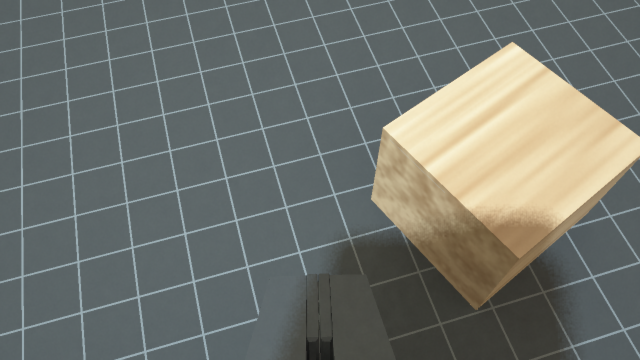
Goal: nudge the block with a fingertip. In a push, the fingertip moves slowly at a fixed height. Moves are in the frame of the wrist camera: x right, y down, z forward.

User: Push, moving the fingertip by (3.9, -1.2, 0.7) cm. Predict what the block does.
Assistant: It slides, and turns counterclockwise by about 30° (seen from above).
